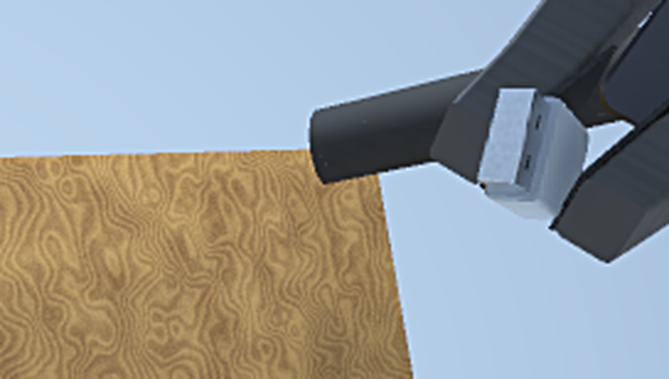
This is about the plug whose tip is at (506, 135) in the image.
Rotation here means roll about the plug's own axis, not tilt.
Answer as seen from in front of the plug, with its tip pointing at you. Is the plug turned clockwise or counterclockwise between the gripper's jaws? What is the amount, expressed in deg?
Counterclockwise, 26.2 degrees
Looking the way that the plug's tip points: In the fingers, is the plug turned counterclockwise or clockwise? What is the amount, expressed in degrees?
Clockwise, 26.2 degrees
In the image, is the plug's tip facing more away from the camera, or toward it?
Toward
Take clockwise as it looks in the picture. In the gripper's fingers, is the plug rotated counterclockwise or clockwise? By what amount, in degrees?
Counterclockwise, 26.2 degrees
